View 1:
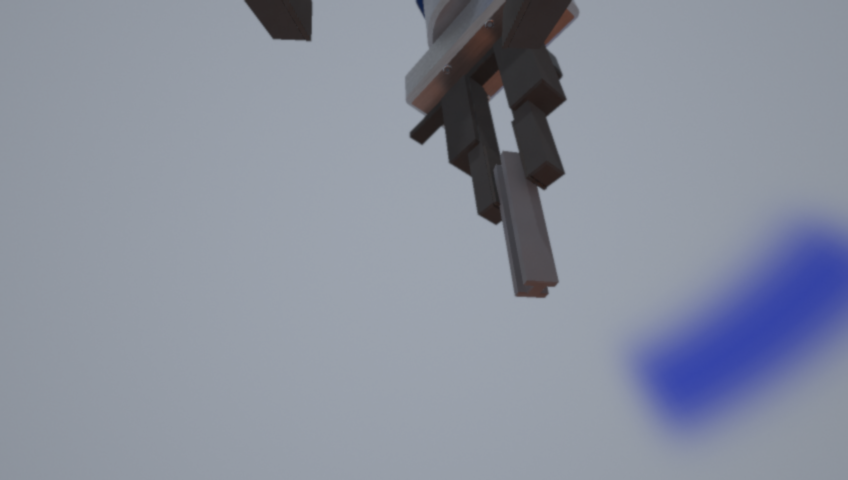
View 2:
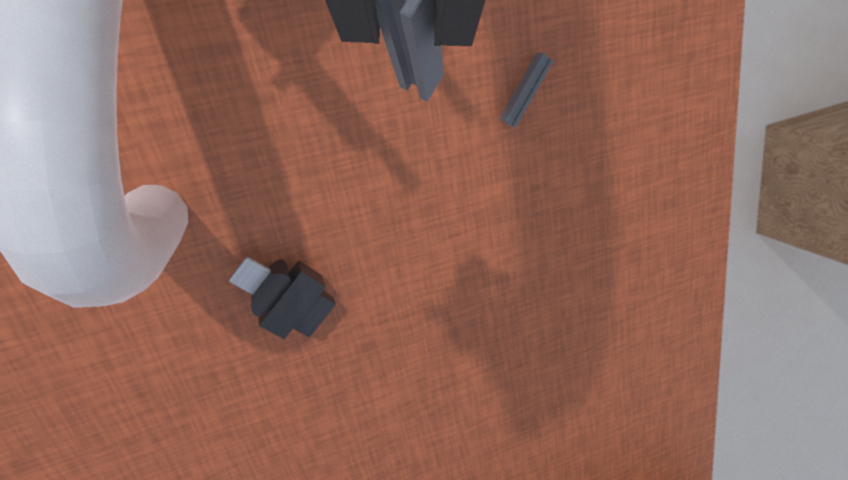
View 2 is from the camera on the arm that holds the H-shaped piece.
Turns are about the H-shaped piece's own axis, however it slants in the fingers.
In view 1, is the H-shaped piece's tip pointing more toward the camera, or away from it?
toward
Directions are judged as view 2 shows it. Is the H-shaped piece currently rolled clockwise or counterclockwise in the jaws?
clockwise
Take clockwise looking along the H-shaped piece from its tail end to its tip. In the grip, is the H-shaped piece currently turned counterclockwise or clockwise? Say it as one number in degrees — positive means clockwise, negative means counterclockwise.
28
